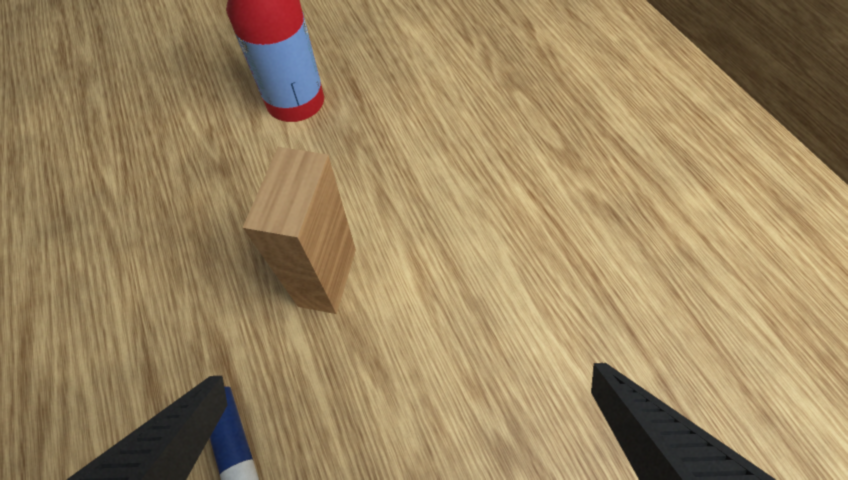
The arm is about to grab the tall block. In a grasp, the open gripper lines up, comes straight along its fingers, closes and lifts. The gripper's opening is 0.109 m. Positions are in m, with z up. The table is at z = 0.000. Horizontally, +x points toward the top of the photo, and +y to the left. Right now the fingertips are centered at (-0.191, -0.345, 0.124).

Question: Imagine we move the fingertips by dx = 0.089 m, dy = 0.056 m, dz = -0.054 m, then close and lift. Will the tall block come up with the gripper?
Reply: Yes.
